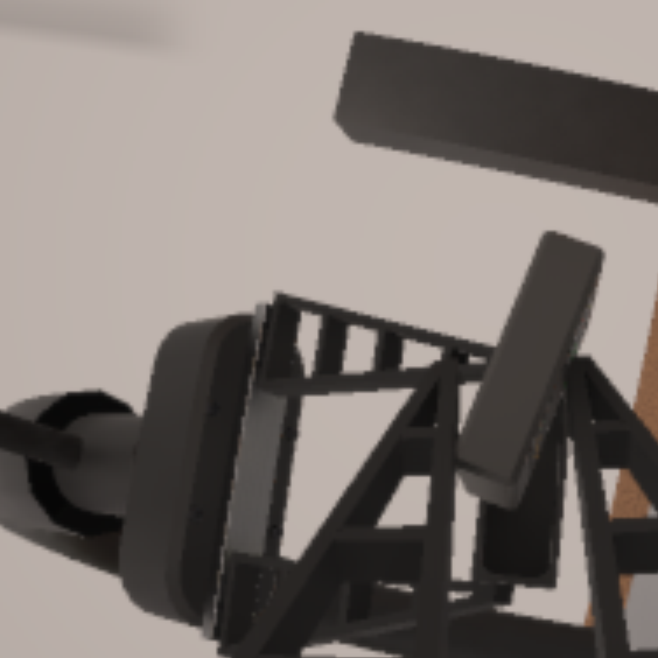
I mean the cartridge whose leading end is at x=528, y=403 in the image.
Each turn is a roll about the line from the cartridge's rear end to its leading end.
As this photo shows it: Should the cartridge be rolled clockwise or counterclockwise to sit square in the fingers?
Counterclockwise
